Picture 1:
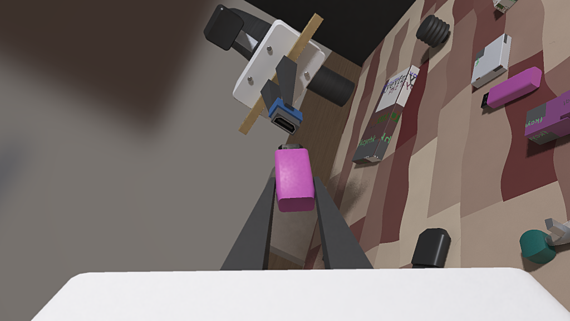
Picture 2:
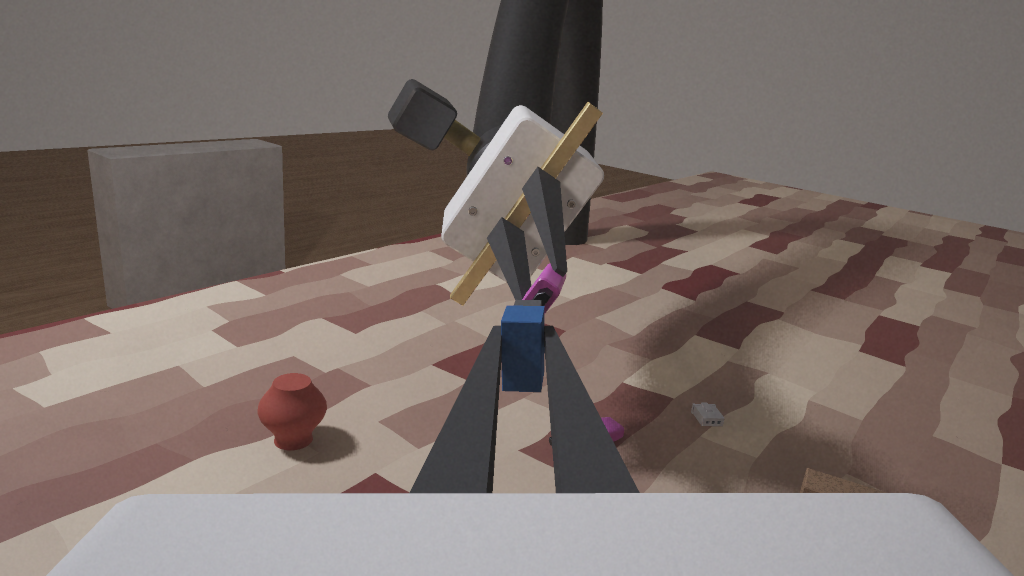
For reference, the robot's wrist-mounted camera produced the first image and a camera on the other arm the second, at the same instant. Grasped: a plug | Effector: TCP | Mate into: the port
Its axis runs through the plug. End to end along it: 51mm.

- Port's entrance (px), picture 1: (285, 124)
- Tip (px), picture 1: (290, 147)
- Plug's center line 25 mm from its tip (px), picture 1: (293, 172)
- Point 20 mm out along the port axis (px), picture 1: (284, 137)
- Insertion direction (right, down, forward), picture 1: [0.02, -0.48, 0.88]
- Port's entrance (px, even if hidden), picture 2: (528, 327)
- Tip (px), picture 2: (534, 308)
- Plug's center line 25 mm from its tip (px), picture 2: (541, 294)
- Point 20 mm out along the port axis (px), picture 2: (533, 306)
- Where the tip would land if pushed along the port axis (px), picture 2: (526, 338)
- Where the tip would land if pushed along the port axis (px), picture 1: (290, 126)
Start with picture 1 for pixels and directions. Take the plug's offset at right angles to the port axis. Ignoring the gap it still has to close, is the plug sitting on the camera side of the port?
No
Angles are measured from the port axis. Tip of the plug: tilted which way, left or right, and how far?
3° to the left
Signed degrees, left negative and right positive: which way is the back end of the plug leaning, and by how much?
+3°
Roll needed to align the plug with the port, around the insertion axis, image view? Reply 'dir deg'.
cw 36
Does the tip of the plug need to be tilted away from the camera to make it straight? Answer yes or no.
yes
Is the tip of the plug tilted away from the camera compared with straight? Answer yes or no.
no
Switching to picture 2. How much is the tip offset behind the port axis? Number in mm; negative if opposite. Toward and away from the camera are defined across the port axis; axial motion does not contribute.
3.8
